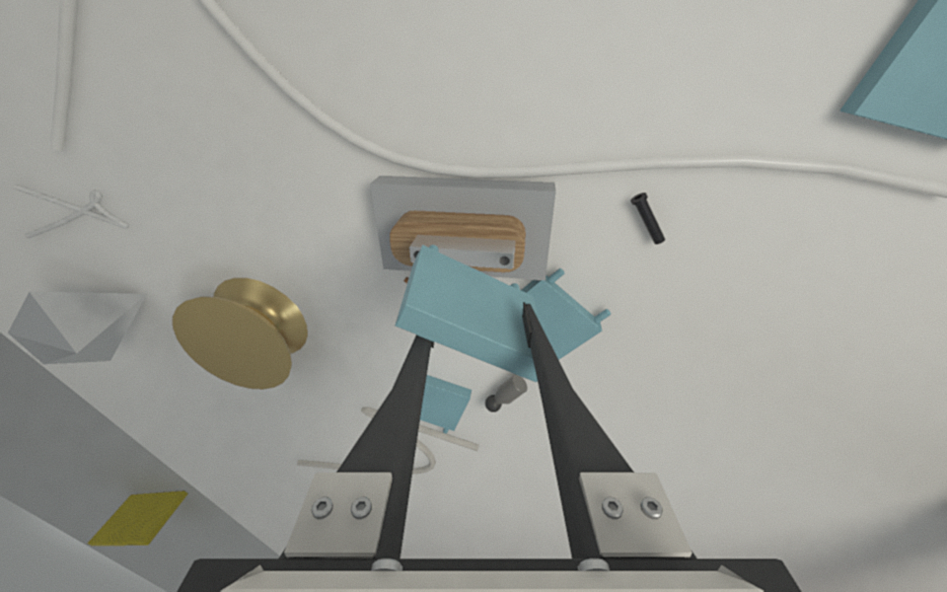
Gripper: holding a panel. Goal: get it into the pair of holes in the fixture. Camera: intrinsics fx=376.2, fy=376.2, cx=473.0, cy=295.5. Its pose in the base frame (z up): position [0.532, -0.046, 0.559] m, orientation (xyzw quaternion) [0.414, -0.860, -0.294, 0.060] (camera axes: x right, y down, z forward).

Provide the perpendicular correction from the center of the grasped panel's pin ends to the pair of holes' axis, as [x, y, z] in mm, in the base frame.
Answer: [5.9, 6.2, 0.0]

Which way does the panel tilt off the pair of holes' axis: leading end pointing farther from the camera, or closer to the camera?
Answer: Farther

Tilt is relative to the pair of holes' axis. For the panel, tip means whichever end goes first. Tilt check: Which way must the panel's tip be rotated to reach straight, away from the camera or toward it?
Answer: The tip must be rotated 5° toward the camera.

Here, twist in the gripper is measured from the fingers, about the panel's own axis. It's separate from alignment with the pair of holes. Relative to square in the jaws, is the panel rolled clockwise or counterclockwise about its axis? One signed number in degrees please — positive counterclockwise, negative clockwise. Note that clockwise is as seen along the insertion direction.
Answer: -28

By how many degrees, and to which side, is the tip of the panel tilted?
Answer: 7° to the left

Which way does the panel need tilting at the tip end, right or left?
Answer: Right

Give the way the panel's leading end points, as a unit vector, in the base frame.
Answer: [0.06, 0.13, -0.99]

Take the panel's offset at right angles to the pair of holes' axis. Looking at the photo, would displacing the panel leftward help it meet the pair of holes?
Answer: Yes

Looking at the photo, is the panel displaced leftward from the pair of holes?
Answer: No

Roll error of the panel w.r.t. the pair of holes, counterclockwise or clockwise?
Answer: Clockwise

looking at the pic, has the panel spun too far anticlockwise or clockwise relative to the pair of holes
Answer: clockwise

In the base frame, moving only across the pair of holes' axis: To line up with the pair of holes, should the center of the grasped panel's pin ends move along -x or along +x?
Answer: +x
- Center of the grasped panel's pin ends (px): x=474, y=268
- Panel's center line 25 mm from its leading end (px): x=475, y=294
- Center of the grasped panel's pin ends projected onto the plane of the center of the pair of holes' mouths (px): x=477, y=259
